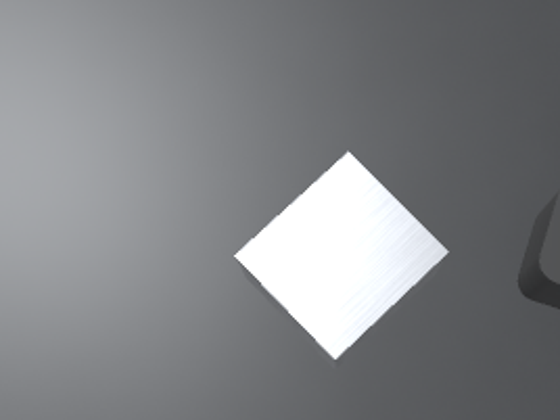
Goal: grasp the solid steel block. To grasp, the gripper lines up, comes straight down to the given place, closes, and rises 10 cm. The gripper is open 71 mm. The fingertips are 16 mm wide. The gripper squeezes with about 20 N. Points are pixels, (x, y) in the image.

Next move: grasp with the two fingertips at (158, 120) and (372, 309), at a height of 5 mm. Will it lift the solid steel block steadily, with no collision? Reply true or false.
false
